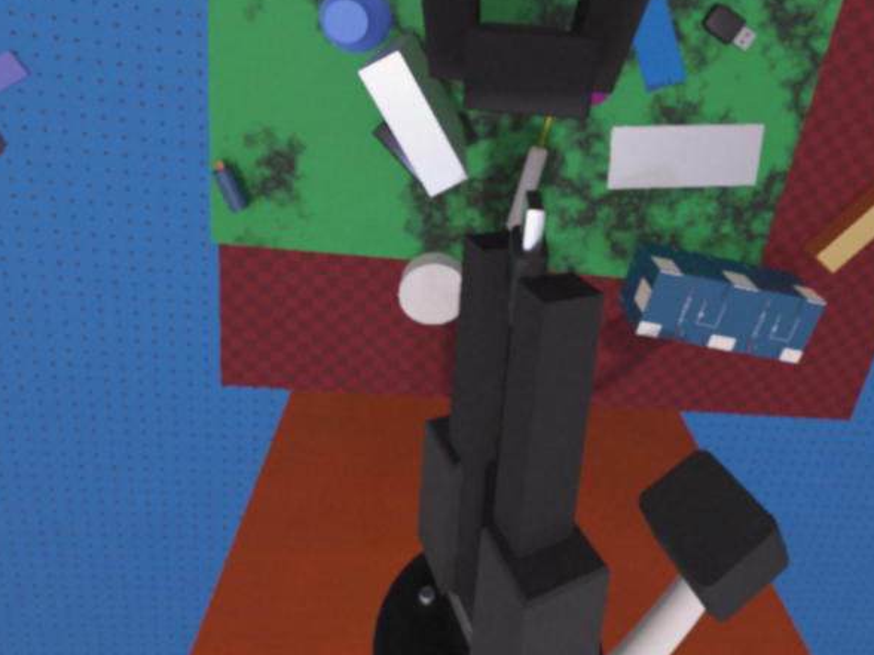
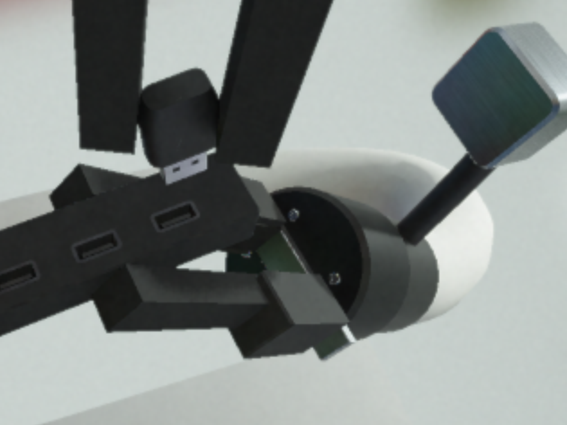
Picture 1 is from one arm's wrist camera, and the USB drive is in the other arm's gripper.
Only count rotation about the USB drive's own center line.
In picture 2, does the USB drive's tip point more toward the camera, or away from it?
Away

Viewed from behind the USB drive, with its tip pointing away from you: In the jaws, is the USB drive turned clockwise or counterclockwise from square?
Counterclockwise
